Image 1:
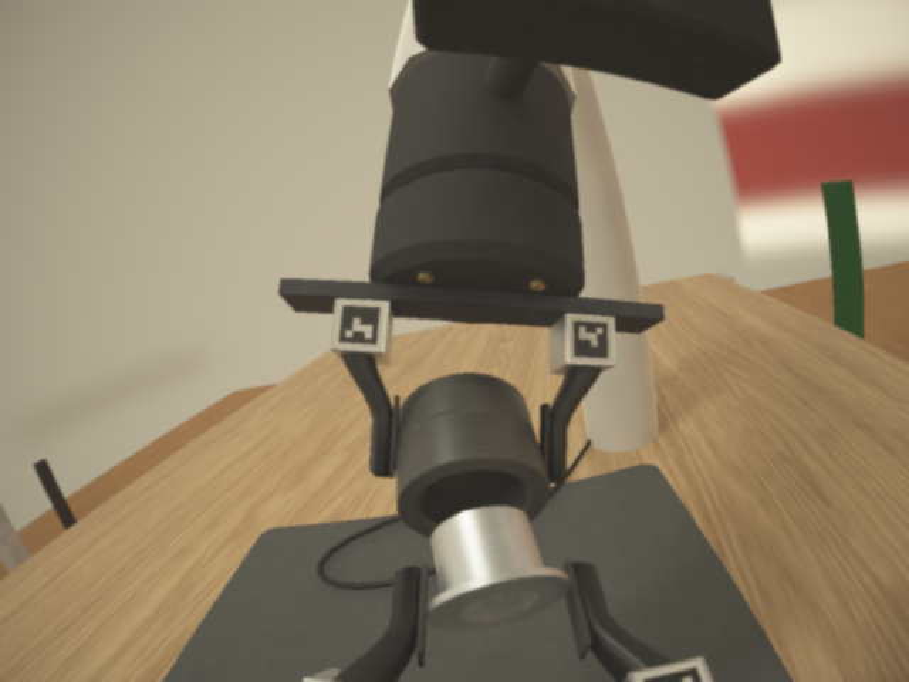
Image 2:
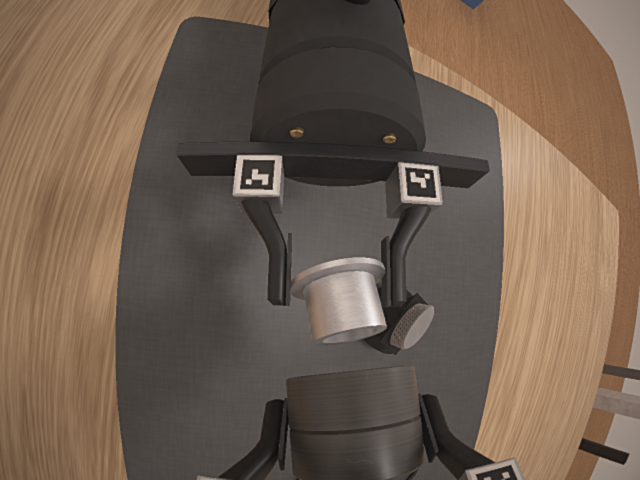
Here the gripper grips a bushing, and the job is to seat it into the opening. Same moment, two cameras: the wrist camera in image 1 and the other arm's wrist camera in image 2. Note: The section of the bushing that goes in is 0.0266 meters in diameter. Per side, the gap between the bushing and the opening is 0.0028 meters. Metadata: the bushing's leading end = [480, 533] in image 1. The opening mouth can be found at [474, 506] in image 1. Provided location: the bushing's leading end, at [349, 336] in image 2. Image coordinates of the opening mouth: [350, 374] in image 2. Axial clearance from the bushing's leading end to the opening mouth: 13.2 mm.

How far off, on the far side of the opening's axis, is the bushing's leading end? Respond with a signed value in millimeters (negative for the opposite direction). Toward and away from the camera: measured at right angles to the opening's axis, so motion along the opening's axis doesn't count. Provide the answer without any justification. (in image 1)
-6.3
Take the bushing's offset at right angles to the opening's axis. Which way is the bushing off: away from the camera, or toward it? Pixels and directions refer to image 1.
toward
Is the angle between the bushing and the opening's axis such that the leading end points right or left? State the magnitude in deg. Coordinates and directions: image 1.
left, 6 degrees
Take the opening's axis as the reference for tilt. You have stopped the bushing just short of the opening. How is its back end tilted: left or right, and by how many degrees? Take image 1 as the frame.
Right, 6°
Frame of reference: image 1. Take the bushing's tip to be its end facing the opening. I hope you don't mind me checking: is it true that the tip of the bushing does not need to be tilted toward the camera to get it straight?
Yes
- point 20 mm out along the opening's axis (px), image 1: [482, 565]
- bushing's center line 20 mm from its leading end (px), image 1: [497, 600]
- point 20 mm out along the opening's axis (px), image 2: [344, 322]
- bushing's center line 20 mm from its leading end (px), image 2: [338, 284]
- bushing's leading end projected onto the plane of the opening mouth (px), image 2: [353, 373]
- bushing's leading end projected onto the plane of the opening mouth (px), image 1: [474, 493]
